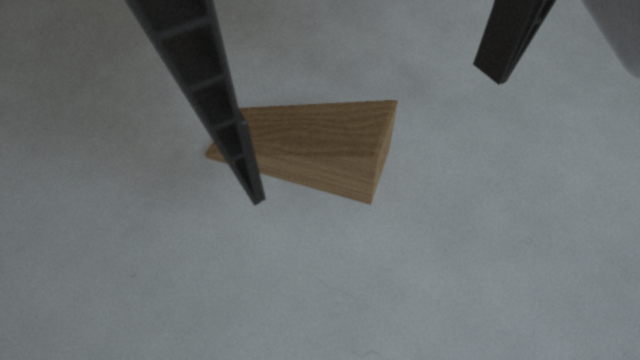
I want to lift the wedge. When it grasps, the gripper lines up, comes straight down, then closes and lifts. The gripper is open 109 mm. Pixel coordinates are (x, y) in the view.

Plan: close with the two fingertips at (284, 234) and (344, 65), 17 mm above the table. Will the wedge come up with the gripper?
Yes.
